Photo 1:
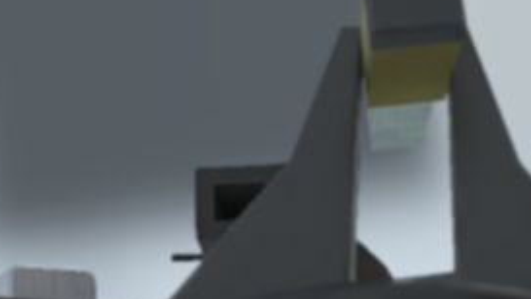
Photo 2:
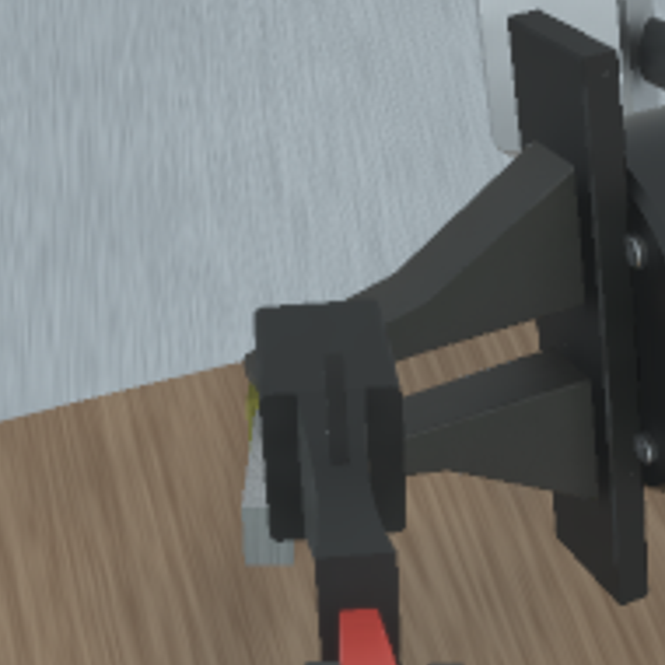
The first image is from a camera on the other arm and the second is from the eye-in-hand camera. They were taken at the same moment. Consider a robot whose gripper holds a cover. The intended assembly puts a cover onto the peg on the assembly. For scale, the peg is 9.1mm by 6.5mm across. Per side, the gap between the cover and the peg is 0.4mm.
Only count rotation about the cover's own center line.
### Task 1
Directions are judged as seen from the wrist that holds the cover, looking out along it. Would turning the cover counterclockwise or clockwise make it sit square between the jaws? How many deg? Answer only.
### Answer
clockwise, 2°

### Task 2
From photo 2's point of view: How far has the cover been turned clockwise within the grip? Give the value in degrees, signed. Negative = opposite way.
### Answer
-2
